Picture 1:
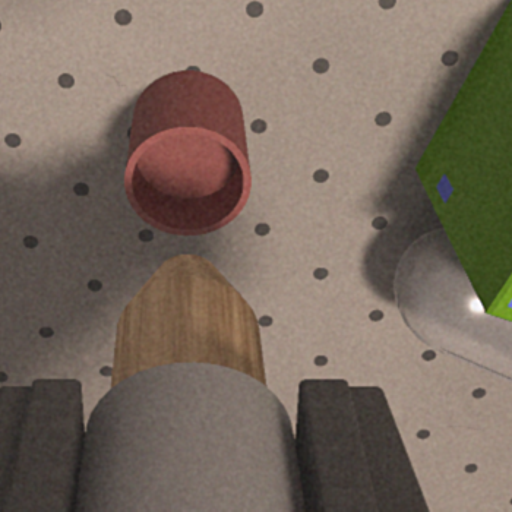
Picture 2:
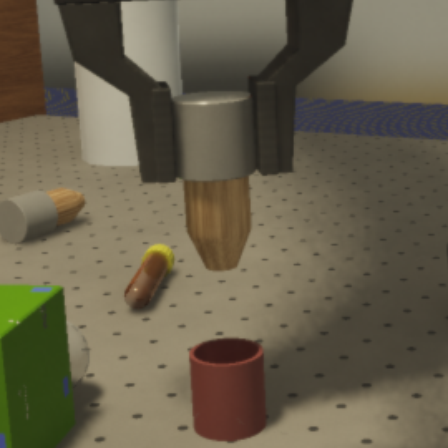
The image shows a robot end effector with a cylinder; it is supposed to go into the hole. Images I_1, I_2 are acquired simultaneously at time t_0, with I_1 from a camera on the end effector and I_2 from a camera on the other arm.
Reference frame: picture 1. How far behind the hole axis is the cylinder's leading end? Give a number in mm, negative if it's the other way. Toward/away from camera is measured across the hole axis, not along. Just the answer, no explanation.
0
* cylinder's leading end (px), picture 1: [187, 280]
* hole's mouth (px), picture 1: [187, 183]
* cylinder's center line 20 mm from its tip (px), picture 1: [188, 381]
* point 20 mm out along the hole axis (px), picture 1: [187, 250]
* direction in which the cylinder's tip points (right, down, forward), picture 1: [-0.01, -0.41, 0.91]
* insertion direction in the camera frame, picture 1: [0.00, -0.41, 0.91]
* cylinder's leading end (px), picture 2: [221, 266]
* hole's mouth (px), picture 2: [226, 351]
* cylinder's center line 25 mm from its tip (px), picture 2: [216, 186]
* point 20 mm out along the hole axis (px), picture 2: [222, 289]
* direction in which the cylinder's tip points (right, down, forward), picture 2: [0.05, 0.98, 0.21]
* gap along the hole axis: 27 mm
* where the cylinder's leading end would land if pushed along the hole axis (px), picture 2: [226, 351]
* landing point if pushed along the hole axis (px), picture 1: [187, 183]
